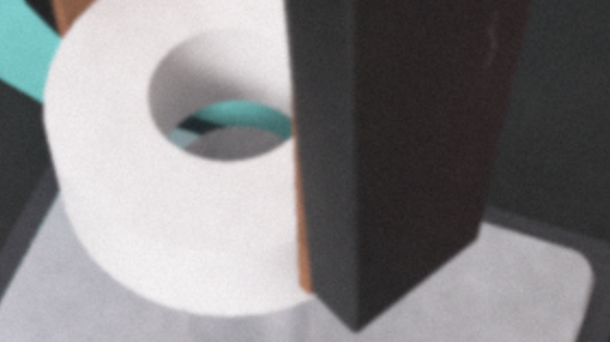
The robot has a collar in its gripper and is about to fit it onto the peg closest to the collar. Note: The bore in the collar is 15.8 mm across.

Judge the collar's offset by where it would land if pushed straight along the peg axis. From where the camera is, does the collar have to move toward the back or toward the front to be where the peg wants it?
front
